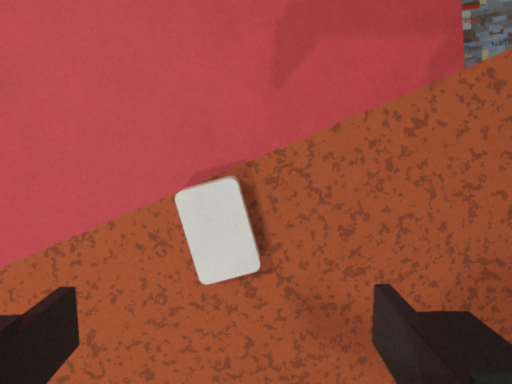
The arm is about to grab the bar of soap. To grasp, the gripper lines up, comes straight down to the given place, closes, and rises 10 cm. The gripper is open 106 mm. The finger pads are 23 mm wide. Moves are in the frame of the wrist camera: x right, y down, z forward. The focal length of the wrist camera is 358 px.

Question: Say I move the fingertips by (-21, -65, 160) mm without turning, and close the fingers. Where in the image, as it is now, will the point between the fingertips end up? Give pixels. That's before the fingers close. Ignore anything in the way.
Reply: (216, 166)

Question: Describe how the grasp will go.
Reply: A finger catches its edge, and pushes it aside.

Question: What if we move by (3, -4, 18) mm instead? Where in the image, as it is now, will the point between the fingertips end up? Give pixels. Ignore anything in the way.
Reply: (237, 290)

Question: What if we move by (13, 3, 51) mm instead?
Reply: (259, 284)

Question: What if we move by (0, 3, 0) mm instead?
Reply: (225, 321)
